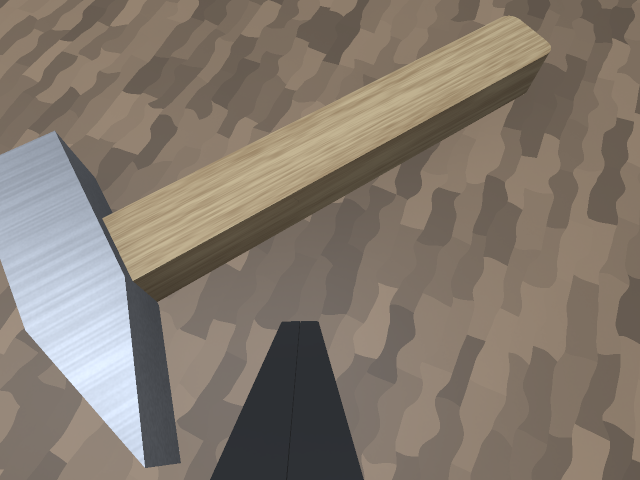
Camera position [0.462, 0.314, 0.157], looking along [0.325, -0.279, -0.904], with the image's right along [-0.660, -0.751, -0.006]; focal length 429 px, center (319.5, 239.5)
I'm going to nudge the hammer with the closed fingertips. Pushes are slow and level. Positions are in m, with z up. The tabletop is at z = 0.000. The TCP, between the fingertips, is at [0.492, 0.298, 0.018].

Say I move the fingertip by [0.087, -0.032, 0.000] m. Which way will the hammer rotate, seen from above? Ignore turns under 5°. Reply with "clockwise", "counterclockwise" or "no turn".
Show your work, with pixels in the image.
The push goes from [300, 330] to [224, 122].
In the image, it goes mostly up.
The center of mass is at [110, 256]. Projected to the push's height, it's at [107, 253].
The push's line passes right of the center of mass.
Pushing up, right of the center of mass, turns it counterclockwise.
Answer: counterclockwise

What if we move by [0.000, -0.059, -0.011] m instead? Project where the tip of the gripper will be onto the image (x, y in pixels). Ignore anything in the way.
[418, 237]
